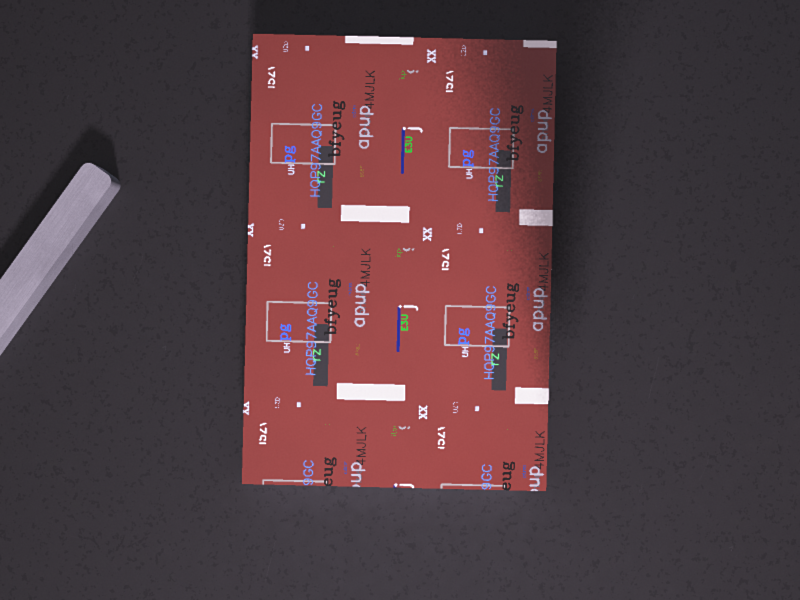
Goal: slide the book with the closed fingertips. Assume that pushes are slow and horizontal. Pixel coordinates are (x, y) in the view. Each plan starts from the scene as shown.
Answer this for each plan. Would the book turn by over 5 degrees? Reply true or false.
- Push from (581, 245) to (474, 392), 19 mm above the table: true
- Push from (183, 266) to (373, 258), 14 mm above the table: false
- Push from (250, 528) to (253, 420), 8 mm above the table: true
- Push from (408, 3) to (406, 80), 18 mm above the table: false
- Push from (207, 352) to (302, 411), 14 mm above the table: true
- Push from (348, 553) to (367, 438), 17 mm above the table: false
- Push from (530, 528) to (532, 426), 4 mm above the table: true
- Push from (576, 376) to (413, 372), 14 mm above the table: true
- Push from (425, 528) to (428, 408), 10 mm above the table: false
